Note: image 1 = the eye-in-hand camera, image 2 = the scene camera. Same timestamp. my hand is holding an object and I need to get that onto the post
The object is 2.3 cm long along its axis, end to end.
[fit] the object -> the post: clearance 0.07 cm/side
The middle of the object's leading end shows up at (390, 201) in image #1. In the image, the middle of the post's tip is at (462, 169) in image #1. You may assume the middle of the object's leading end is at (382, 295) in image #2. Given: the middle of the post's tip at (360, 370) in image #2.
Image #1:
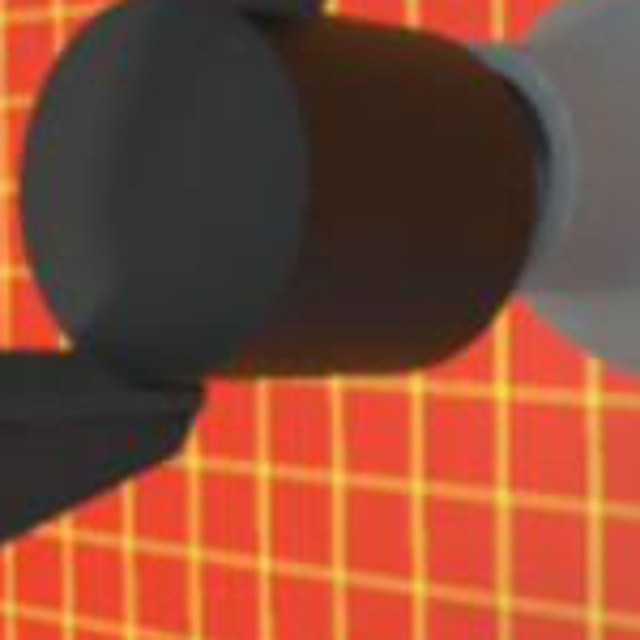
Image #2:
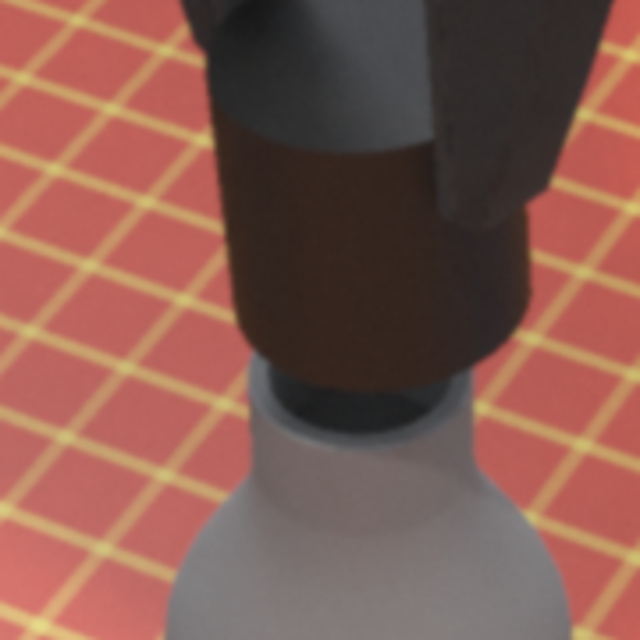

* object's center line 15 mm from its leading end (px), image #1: (240, 190)
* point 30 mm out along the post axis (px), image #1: (161, 173)
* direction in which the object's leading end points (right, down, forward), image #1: [0.70, 0.03, 0.72]
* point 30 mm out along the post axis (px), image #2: (352, 67)
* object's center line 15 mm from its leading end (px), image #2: (369, 139)
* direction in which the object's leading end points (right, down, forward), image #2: [0.07, 0.72, 0.69]
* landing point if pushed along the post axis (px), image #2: (384, 376)
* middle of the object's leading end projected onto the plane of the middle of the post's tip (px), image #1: (465, 198)
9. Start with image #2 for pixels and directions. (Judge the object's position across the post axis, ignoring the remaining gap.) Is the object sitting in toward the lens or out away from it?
in
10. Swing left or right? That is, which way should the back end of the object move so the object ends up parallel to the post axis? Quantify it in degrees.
2.7° right
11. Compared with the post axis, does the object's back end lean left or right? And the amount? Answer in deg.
2.7° left
